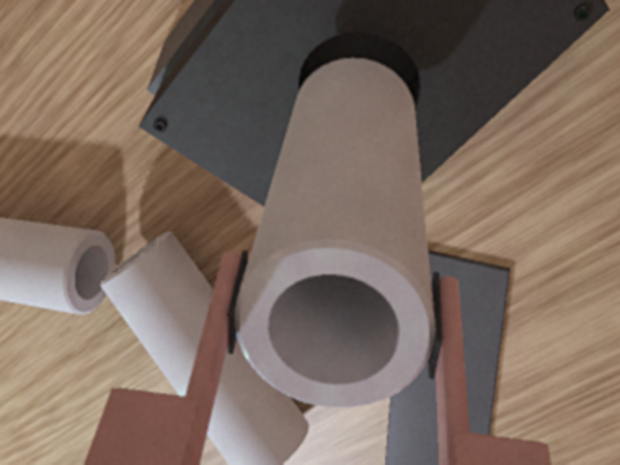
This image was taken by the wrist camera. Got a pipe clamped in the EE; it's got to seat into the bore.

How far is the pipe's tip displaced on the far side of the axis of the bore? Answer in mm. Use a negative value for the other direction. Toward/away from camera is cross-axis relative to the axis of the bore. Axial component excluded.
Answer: 0.5

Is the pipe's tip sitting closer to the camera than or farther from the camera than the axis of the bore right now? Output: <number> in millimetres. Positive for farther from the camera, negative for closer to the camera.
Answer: 0.5

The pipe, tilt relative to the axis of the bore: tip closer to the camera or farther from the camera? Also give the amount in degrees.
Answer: Farther, 10°

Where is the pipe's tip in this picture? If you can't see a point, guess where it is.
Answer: (354, 115)

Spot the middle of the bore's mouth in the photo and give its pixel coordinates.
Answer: (358, 86)

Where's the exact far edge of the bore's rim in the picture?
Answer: (354, 136)

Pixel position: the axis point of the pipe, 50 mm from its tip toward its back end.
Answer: (346, 196)

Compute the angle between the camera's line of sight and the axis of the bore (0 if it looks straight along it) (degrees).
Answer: 31°

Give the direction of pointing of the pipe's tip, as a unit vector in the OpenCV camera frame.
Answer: [0.10, -0.33, 0.94]

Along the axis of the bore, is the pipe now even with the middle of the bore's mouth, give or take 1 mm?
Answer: No

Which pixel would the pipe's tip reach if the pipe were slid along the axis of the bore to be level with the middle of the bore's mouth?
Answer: (357, 87)

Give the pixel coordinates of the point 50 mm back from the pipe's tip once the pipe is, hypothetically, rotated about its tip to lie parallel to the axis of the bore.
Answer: (343, 228)
